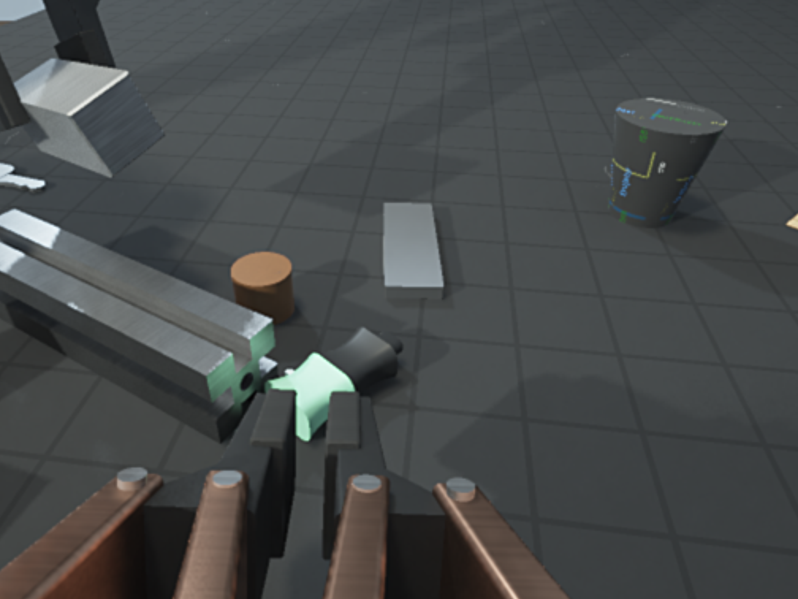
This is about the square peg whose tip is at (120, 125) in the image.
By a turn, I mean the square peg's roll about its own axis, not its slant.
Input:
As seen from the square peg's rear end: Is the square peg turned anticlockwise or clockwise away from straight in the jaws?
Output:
Clockwise
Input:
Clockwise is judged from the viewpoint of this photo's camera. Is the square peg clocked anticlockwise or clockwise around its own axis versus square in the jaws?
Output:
Anticlockwise
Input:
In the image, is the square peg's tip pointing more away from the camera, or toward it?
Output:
Toward
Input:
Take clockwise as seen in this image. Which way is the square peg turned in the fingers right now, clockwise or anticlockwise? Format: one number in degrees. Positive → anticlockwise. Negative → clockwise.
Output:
18
